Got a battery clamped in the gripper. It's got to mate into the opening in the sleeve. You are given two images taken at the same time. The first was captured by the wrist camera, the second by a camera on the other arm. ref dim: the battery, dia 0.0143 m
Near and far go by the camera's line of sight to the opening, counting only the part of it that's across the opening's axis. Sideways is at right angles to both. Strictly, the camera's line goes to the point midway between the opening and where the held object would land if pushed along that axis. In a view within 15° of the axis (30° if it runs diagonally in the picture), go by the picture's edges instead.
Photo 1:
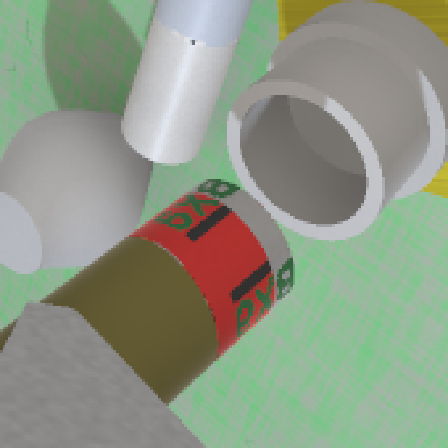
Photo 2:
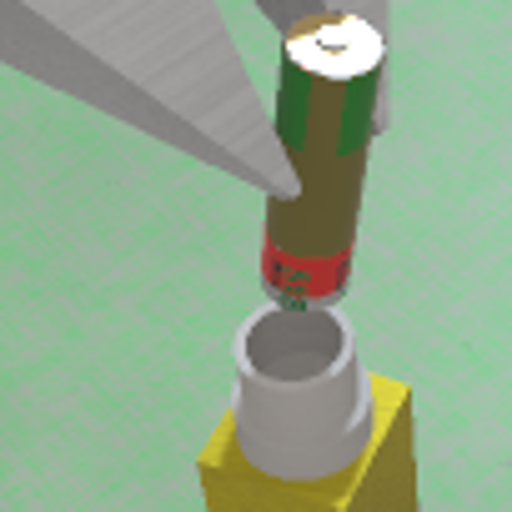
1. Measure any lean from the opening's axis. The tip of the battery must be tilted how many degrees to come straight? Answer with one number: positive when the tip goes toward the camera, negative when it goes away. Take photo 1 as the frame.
-9°
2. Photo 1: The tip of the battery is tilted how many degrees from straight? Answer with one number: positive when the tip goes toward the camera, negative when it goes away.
+9°
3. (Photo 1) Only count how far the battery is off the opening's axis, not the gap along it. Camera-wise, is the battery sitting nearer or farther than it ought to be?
farther
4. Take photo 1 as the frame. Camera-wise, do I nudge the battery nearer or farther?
nearer
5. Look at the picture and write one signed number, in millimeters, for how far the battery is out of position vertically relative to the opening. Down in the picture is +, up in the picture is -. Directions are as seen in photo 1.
+1.5 mm
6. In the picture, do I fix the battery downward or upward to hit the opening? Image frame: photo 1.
Fix it upward in the picture.
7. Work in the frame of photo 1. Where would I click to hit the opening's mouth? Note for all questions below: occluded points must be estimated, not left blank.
(300, 160)
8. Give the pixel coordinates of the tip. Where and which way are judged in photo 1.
(241, 238)
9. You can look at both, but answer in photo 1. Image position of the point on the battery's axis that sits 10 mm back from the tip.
(181, 287)
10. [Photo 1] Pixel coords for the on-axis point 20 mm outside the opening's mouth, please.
(210, 248)
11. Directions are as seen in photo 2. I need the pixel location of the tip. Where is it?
(304, 279)
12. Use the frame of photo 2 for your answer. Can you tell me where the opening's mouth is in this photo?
(294, 342)
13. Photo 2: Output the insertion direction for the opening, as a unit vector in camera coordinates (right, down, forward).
[0.00, 0.72, 0.69]
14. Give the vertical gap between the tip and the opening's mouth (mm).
12.2
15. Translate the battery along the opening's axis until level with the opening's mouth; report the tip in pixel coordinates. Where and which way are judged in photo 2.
(310, 328)
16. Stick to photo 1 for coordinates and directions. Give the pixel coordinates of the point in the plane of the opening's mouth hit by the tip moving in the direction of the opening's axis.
(293, 185)
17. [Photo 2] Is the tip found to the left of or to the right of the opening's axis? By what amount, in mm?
2.9 mm right
